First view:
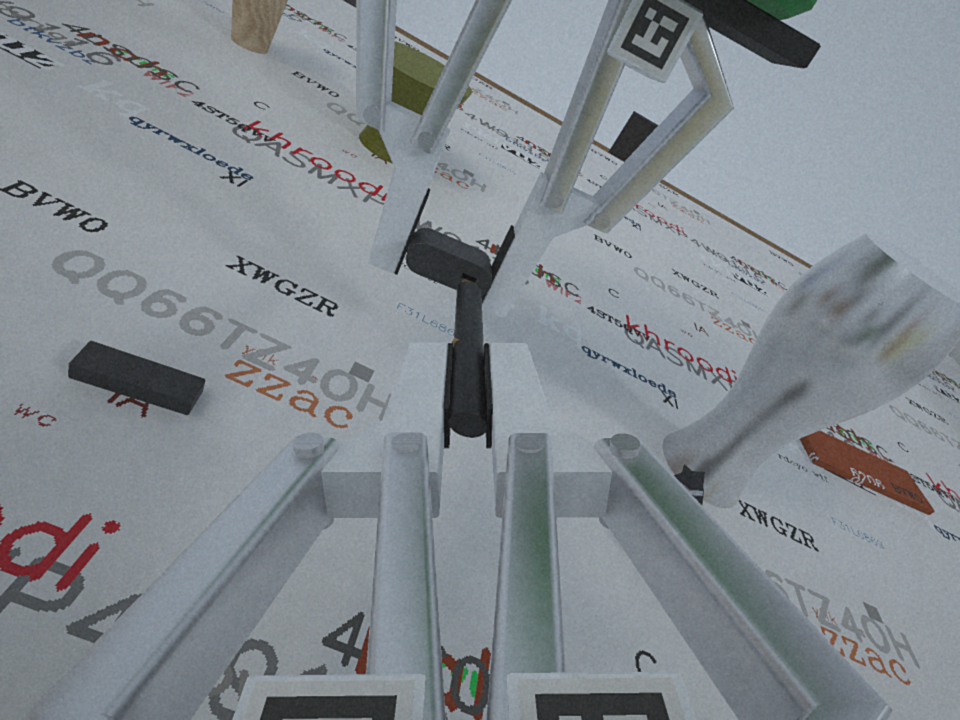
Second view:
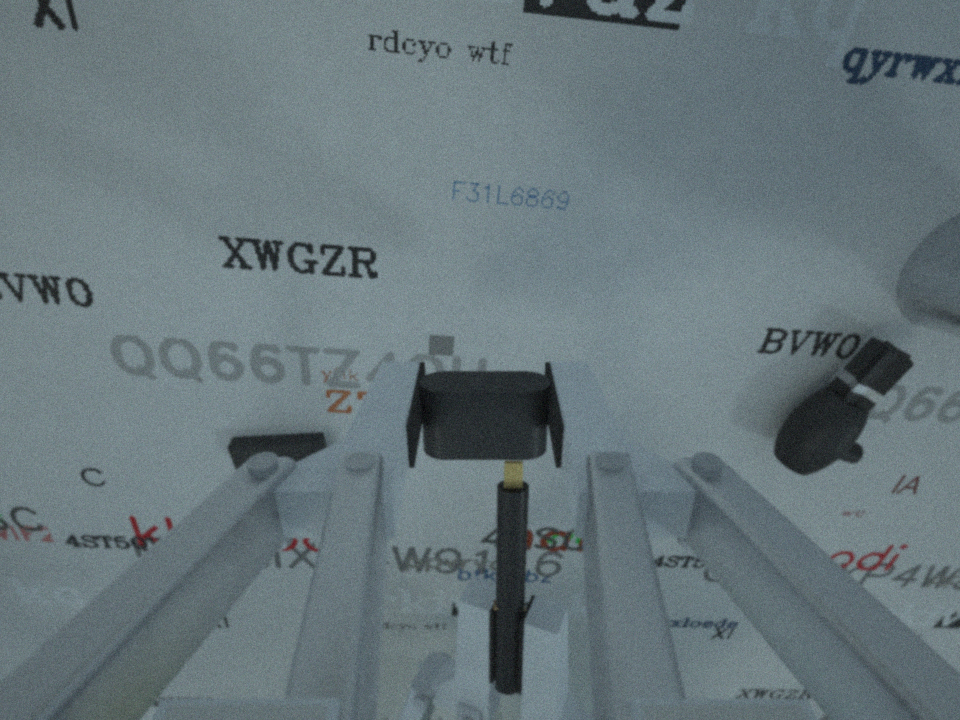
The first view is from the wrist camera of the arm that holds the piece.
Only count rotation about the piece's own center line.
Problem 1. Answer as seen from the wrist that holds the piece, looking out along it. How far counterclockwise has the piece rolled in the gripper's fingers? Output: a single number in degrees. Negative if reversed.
-23
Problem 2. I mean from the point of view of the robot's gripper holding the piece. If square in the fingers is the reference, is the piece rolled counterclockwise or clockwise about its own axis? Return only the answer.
clockwise
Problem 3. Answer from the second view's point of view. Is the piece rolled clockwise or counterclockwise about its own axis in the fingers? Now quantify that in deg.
counterclockwise, 23 deg
